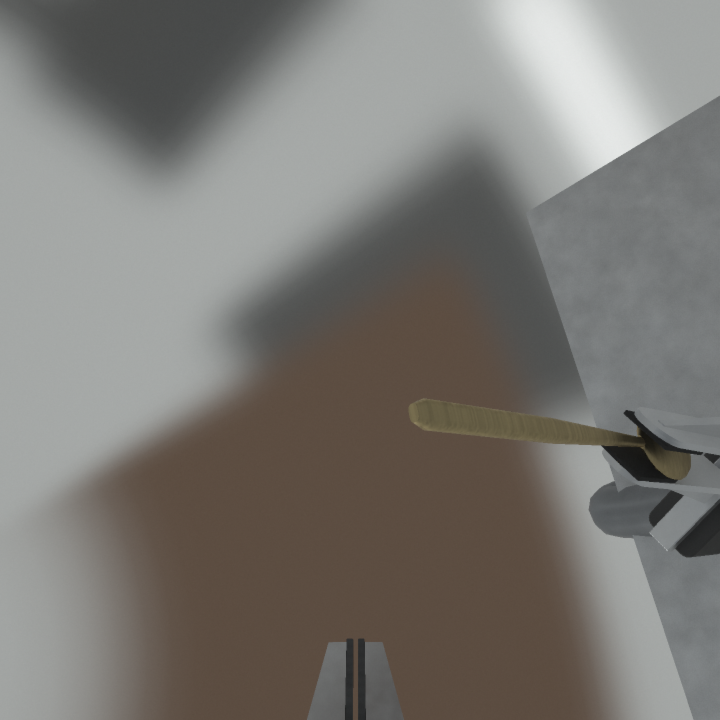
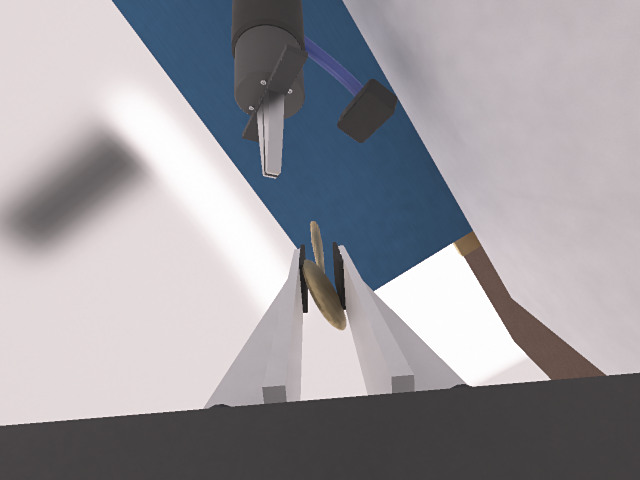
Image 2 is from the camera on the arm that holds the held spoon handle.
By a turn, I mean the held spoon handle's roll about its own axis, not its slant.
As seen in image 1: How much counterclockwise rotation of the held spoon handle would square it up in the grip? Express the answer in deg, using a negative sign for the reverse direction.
31
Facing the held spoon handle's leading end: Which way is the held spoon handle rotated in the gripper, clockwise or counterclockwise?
clockwise
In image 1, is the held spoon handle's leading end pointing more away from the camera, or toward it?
toward
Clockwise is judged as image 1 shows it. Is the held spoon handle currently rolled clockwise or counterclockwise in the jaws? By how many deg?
clockwise, 31°
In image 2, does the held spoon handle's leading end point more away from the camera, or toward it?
away
